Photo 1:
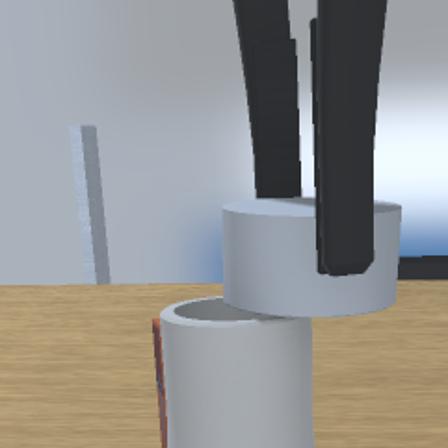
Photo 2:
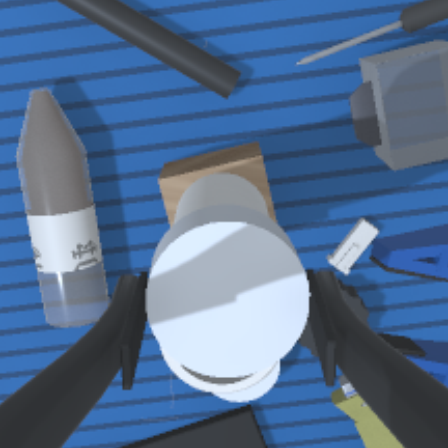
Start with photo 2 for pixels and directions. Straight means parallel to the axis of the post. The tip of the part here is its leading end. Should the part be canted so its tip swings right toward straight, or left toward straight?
Right

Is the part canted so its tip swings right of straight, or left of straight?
Left

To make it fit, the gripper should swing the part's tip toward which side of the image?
Right

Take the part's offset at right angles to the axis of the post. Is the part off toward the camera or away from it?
toward

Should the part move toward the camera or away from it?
away

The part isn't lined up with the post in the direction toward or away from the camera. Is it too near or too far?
Too near

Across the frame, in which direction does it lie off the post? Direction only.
right

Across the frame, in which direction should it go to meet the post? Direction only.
left
